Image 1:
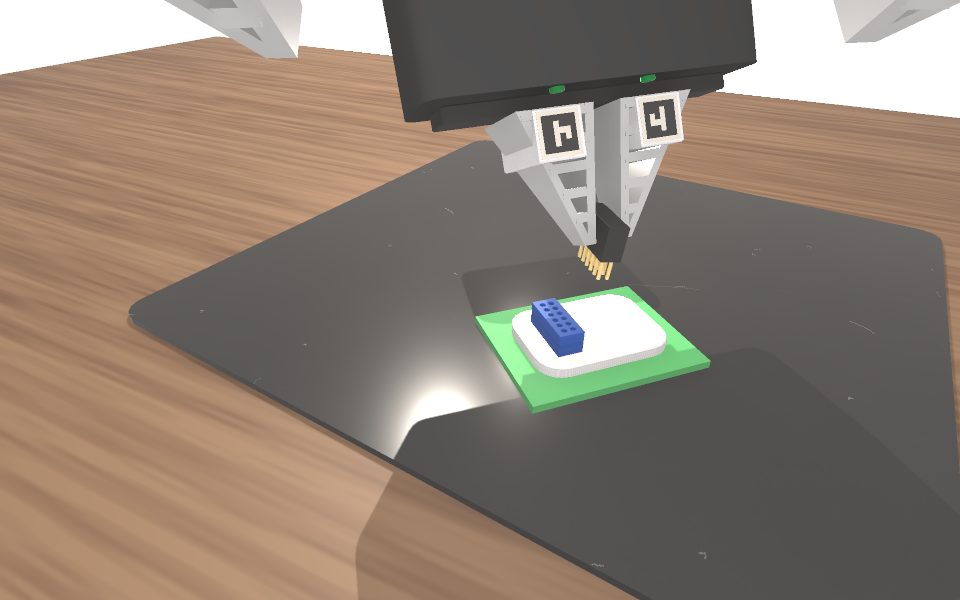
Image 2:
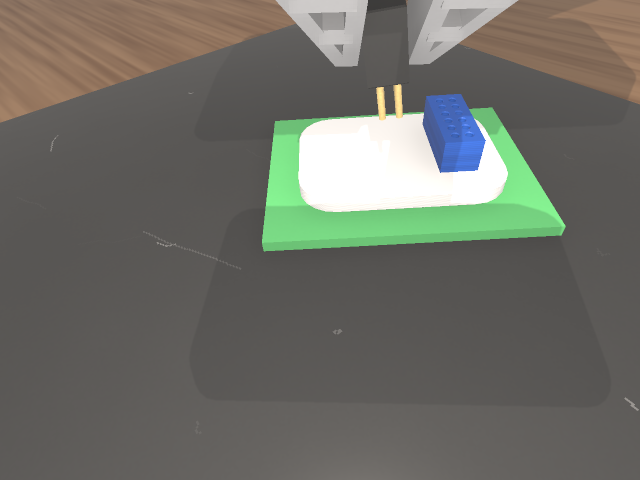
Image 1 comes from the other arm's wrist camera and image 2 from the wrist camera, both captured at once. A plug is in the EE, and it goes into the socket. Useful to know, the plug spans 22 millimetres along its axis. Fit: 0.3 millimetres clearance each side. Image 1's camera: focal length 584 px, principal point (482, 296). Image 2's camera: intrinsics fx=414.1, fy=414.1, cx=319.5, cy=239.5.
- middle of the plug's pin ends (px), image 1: (592, 267)
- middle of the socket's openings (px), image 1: (557, 316)
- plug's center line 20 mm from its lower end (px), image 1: (605, 218)
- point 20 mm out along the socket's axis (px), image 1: (562, 268)
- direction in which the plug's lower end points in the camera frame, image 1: [-0.14, 0.85, 0.51]
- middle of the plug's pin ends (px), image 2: (389, 97)
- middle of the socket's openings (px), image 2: (453, 116)
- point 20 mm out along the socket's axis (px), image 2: (469, 36)
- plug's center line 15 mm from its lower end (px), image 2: (384, 27)
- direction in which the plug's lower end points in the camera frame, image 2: [0.19, 0.69, 0.70]
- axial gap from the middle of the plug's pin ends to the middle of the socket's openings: 11.7 mm
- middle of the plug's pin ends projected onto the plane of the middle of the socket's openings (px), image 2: (386, 142)
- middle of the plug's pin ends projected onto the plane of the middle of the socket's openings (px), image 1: (589, 293)
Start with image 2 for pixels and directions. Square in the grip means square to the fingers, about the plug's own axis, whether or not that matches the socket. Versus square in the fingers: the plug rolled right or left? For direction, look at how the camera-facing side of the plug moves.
left
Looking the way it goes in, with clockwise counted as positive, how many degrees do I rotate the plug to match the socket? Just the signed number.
-6
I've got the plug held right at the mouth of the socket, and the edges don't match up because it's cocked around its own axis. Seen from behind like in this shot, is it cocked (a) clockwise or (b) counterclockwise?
a
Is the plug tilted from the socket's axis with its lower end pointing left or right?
right
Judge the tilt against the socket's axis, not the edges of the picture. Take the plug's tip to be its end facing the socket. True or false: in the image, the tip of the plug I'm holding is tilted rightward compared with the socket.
True
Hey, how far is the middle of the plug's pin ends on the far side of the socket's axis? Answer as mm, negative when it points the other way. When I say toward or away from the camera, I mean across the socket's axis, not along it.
-14.5
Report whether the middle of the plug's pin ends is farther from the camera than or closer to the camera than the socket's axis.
closer
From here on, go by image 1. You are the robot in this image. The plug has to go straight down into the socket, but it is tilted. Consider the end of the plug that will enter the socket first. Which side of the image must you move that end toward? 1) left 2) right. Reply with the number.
2
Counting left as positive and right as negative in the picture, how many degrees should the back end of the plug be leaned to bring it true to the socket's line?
7°
